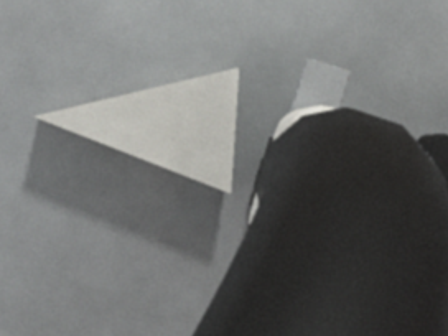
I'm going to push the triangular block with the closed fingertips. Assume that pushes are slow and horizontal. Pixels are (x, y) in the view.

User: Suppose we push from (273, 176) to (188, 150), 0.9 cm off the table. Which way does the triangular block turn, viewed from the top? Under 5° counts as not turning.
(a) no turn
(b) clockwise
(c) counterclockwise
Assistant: b
